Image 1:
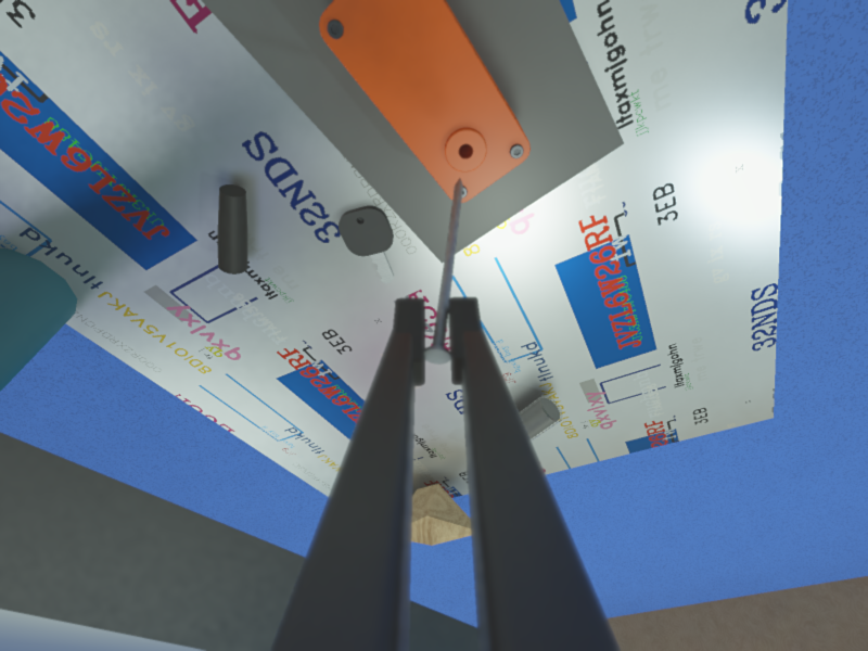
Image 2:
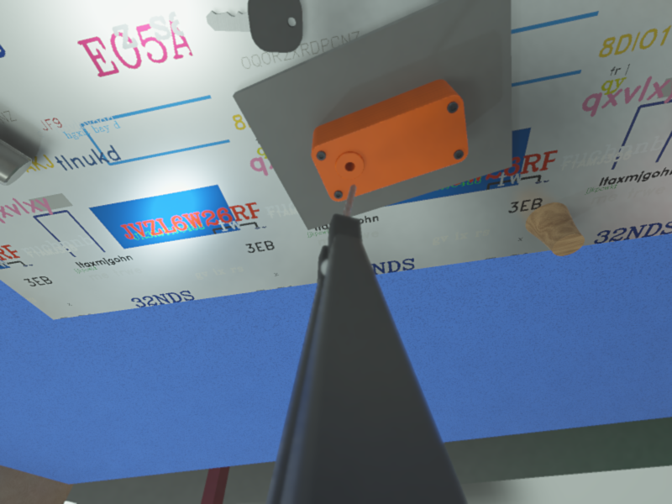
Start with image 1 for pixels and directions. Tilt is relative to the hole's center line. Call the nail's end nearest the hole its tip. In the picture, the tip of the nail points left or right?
right
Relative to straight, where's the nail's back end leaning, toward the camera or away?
It's leaning away from the camera.
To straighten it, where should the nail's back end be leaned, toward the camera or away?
It should be leaned toward the camera.
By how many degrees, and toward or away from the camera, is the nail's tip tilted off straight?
10.0 degrees, toward the camera.
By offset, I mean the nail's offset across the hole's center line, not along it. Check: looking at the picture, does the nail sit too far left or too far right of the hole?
Too far left
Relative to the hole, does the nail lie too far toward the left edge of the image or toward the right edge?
It lies too far toward the left edge.
